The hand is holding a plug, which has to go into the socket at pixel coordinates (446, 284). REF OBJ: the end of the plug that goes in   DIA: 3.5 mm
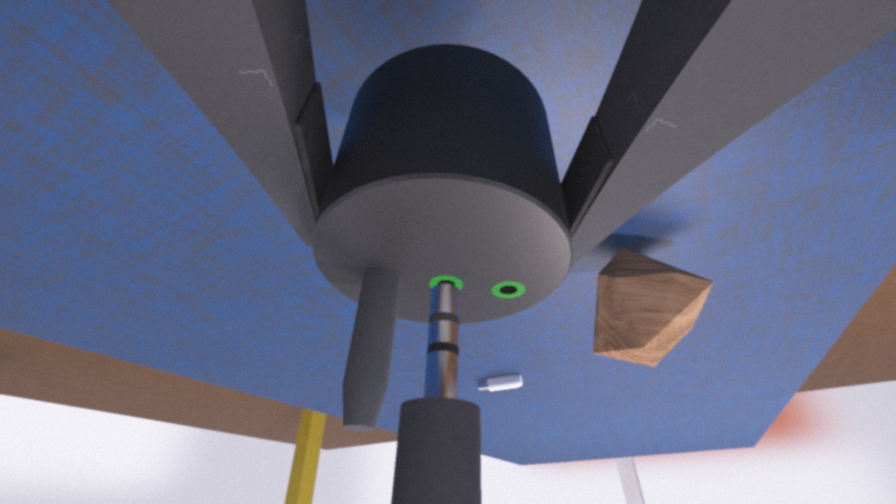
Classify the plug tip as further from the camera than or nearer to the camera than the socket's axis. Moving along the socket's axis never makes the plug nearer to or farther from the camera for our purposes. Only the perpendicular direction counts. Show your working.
Tip at [445, 287], socket at [446, 284]
Gap along the axis ≈ 18.8 mm
Pushed straight in, it lands at [450, 179]
Its miss has a component of 101.3 px nearer to the camera
Scale that way ≈ 3.3 px/mm
Offset = 101.3 / 3.3 = 30.7 mm
=> Nearer
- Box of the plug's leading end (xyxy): [435, 282, 455, 292]
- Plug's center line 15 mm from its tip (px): [440, 418]
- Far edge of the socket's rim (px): [445, 289]
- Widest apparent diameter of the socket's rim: 18 px
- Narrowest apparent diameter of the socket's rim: 9 px
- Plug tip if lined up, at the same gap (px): [442, 370]
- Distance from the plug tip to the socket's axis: 30.7 mm
